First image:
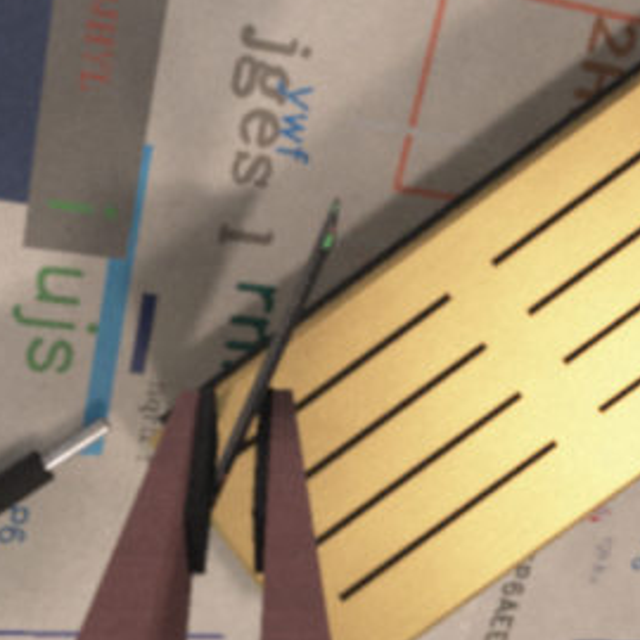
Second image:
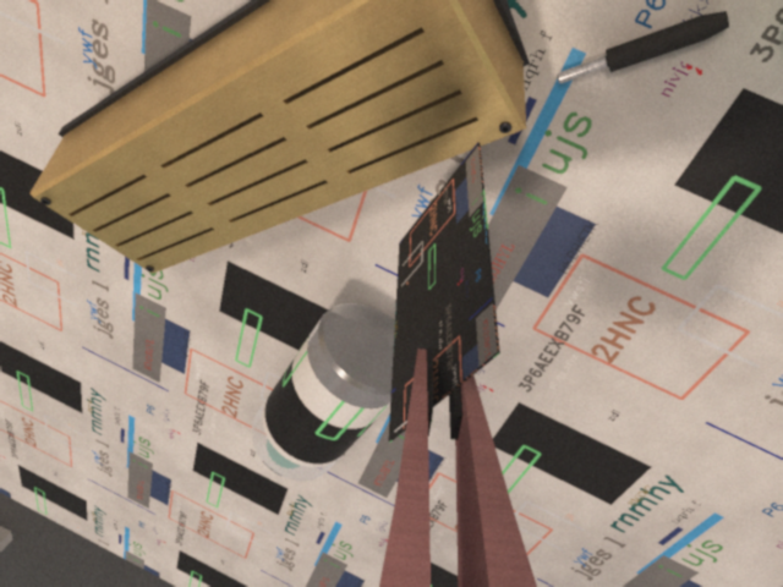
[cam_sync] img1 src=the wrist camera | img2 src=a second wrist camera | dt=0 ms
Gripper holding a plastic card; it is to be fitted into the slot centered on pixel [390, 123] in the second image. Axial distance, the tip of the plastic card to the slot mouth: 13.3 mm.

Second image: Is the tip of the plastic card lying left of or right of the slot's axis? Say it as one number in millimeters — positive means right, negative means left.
+19
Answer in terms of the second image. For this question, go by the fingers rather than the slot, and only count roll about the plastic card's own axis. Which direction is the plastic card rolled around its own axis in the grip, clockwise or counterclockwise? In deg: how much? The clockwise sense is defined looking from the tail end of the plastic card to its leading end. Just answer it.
25° clockwise
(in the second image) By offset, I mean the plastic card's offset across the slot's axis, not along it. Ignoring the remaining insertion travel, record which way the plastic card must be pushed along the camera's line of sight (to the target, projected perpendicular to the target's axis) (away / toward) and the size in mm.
Toward, 20 mm
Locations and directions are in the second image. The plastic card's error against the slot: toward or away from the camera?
Away
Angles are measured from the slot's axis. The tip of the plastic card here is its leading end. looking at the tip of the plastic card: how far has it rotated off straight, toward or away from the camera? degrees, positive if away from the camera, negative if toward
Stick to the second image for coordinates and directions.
+8°
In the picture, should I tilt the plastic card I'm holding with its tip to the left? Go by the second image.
No
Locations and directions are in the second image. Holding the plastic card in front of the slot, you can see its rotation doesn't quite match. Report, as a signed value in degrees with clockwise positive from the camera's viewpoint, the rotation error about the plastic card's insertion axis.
-29 degrees
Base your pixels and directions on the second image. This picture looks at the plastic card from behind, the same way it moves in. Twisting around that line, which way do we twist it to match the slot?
Clockwise.
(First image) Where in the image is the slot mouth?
(376, 424)
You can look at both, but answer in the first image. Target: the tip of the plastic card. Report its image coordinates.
(279, 328)
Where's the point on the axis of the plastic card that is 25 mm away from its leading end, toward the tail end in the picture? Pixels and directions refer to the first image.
(271, 352)
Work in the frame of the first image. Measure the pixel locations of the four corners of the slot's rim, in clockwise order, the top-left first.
(267, 498), (481, 342), (486, 349), (273, 506)
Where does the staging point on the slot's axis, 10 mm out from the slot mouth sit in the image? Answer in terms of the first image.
(380, 430)
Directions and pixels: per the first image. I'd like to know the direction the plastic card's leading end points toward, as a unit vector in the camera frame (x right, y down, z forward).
[0.03, -0.21, 0.98]
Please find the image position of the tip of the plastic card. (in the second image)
(436, 196)
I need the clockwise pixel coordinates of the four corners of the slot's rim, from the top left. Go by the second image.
(328, 148), (458, 90), (461, 94), (331, 152)
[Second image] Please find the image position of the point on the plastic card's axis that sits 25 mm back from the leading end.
(436, 244)
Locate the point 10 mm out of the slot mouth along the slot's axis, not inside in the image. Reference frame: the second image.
(387, 142)
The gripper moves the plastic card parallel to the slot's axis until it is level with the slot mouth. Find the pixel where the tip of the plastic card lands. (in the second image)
(437, 170)
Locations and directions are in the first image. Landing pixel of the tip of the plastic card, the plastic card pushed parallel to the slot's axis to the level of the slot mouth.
(281, 327)
